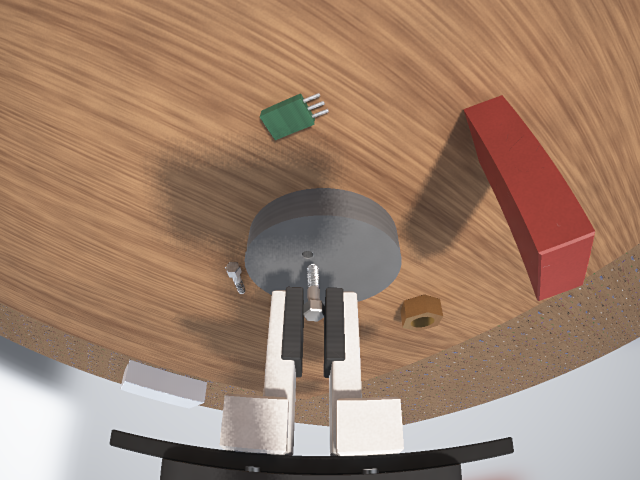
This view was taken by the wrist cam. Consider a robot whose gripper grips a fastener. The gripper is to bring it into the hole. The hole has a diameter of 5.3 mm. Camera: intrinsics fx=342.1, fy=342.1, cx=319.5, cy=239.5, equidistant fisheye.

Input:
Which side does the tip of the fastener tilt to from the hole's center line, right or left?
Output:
Left

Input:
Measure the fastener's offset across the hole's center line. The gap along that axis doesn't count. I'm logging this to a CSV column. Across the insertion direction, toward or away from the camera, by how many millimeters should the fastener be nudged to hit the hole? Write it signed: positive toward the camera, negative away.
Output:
-2.1

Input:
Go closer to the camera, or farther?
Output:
Farther.

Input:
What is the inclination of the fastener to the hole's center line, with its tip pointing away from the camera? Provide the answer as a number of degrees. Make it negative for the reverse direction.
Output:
9

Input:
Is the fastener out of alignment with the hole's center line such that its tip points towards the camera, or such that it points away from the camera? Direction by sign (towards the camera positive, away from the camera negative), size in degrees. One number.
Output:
-9
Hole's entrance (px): [307, 255]
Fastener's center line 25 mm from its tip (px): [314, 314]
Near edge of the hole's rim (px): [307, 251]
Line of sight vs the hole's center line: 53°
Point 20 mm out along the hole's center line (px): [306, 292]
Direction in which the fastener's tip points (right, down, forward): [-0.04, -0.66, 0.75]
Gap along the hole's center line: 8.6 mm
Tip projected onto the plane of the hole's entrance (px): [313, 252]
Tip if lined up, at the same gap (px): [307, 270]
